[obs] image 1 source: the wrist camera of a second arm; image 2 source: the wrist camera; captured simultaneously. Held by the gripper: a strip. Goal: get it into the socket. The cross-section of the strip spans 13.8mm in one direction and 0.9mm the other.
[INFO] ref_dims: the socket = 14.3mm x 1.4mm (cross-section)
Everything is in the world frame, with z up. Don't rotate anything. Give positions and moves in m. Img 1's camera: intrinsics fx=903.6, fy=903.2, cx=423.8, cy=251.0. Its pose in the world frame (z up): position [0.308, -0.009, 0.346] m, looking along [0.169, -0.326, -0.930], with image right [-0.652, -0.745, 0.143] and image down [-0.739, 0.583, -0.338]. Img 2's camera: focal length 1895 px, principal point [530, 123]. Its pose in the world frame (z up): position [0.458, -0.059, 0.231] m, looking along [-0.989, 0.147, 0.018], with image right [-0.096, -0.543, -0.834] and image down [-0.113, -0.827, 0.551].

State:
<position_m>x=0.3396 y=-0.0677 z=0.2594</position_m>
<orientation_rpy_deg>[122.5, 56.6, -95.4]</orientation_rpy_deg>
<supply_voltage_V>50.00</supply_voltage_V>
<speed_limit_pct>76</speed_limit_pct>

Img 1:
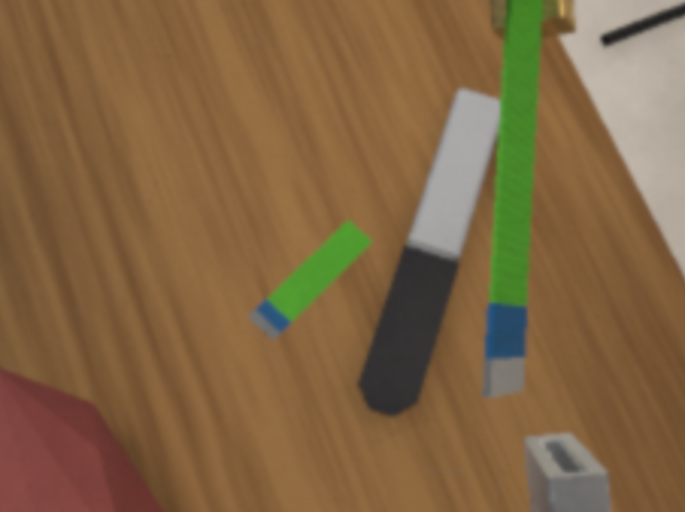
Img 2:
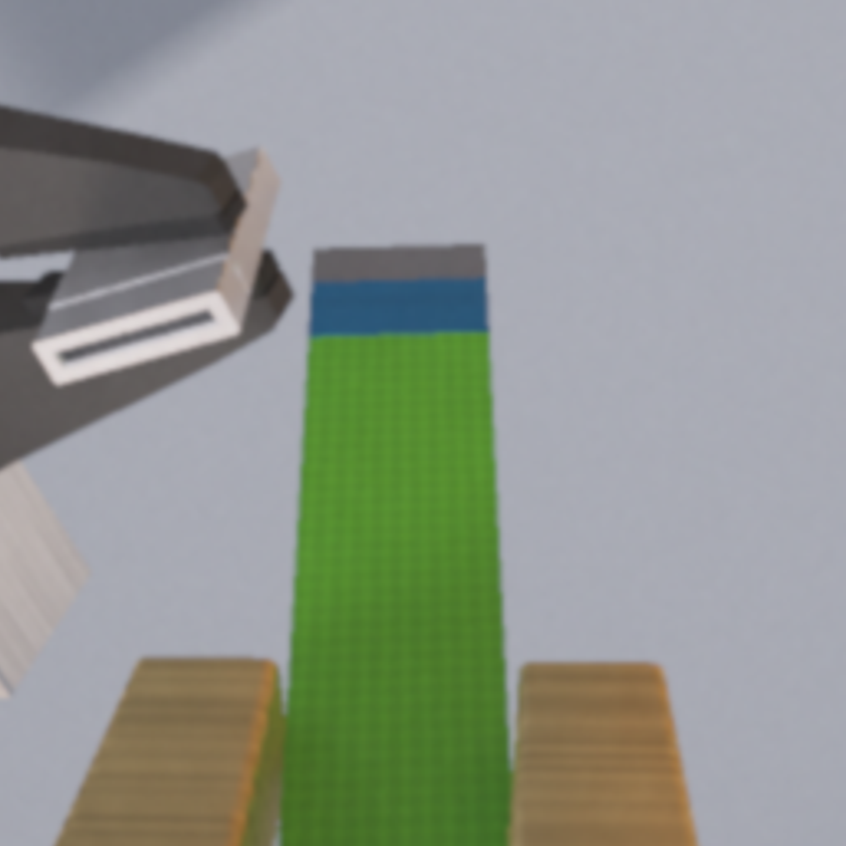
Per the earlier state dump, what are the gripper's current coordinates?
x=0.3396 y=-0.0677 z=0.2594

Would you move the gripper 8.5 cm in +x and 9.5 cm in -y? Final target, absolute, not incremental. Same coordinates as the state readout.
x=0.4246 y=-0.1627 z=0.2594
